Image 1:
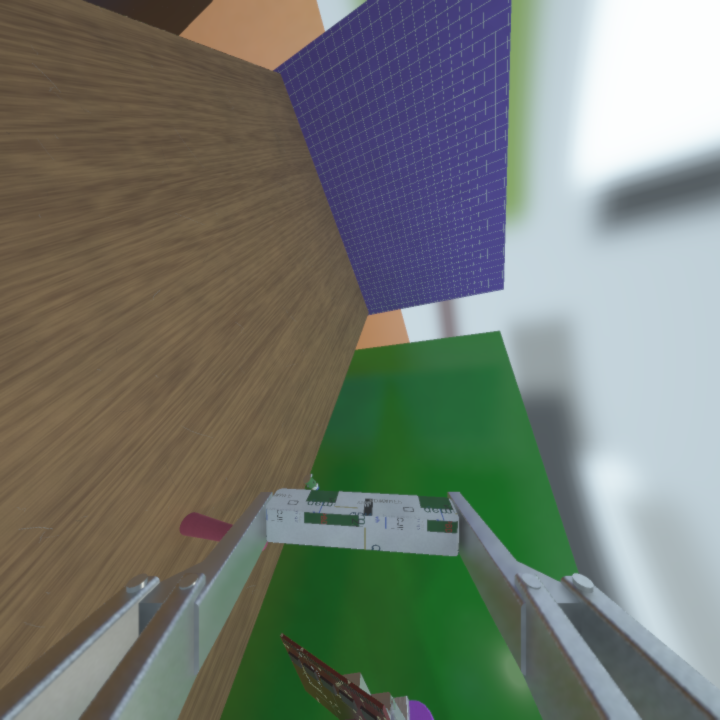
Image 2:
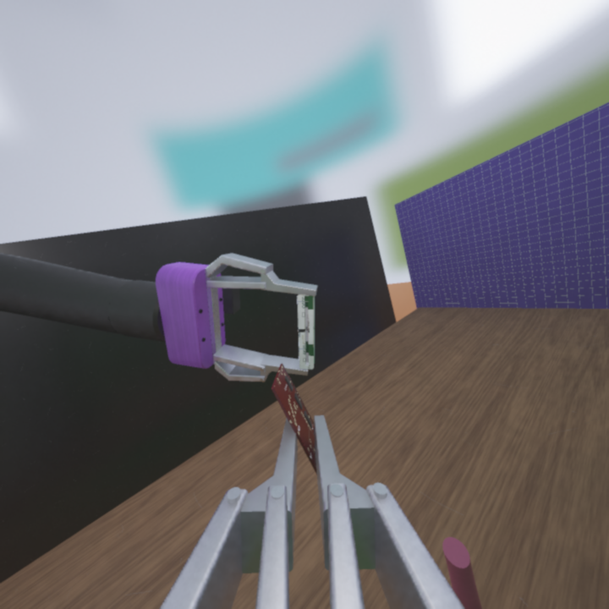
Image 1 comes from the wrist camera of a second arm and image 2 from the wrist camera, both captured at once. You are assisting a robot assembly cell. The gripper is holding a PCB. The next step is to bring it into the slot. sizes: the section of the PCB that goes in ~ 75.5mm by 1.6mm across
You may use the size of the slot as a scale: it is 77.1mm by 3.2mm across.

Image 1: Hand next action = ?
Swing the PCB's rear end 19.8° to the left, pivoting on its leading end. Turn it 27.5° clockwise, as seen from its rear end. Move the PCB 18.3 mm to the right and 7.6 mm toward the viewer. Then guide it straight in.
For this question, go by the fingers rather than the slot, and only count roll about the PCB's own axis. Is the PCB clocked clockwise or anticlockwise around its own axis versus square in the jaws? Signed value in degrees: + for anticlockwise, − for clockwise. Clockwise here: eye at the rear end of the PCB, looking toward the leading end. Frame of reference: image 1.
26.5
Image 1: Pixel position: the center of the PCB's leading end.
[323, 664]
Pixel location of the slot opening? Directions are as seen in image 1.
[357, 533]
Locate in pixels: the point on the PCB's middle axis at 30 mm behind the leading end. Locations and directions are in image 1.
[342, 707]
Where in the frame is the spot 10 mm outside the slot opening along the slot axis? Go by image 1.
[357, 552]
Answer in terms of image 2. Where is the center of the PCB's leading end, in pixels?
[305, 408]
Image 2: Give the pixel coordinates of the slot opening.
[306, 335]
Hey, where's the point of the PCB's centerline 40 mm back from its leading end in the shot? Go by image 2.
[305, 445]
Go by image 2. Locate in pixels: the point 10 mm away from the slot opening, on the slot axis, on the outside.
[306, 340]
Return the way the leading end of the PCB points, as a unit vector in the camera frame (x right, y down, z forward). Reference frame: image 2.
[-0.01, 0.00, 1.00]
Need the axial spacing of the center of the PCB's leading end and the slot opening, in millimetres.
78.2 mm
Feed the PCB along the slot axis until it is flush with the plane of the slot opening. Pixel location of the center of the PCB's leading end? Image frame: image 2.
[310, 351]
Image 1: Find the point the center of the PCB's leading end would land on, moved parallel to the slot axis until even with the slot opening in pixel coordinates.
[321, 524]
